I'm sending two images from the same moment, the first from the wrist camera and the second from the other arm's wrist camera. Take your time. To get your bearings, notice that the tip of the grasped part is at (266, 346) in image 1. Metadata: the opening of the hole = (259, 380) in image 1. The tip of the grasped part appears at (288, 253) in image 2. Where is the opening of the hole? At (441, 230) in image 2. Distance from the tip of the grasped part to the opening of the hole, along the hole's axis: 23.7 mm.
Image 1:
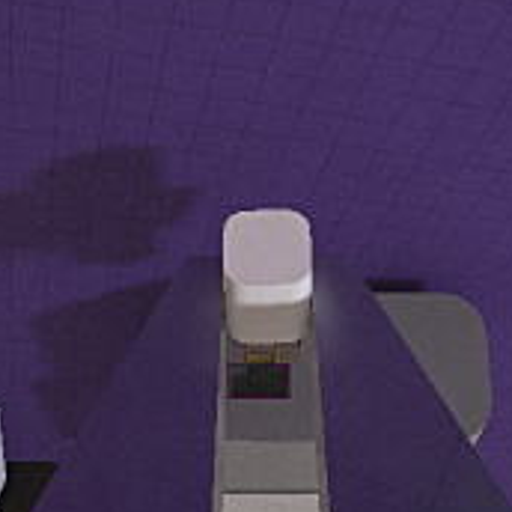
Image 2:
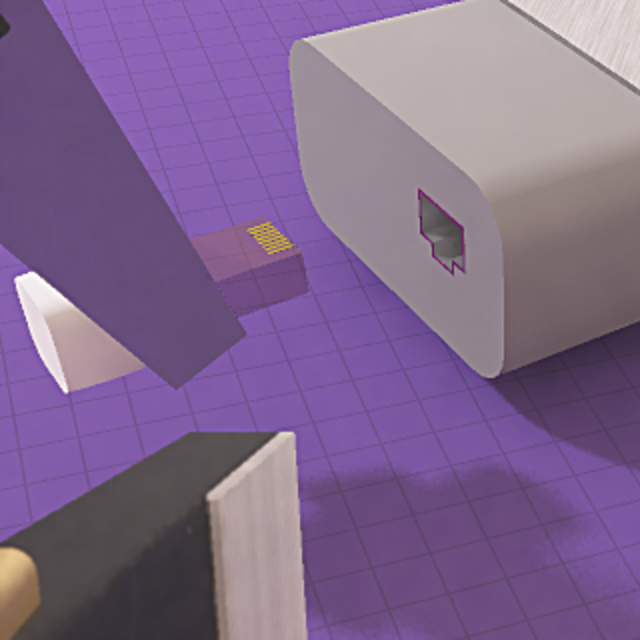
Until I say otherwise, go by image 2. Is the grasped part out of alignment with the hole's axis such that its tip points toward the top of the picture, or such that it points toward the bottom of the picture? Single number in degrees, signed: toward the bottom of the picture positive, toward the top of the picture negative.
-1
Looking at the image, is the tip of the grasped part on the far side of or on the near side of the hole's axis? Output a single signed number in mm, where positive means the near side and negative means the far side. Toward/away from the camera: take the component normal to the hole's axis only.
0
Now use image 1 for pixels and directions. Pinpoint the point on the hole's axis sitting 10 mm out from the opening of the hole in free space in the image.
(258, 361)
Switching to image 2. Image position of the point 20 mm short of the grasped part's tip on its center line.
(150, 299)
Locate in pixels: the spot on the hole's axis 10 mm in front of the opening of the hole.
(382, 250)
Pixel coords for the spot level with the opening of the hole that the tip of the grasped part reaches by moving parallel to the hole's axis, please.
(434, 207)
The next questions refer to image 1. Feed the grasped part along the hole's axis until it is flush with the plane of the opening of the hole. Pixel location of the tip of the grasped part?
(267, 394)
